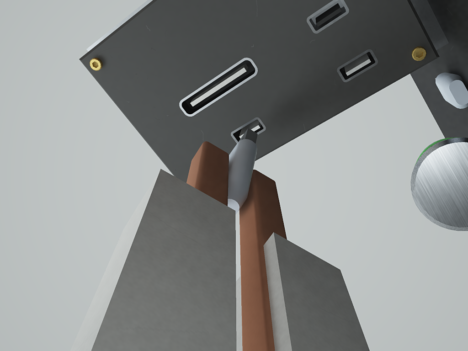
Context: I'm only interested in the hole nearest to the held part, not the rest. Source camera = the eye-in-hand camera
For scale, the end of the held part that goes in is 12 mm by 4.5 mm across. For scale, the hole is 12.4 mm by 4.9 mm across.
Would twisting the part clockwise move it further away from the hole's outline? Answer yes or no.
No
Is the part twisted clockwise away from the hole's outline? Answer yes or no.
No
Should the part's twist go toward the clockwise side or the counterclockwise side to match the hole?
clockwise
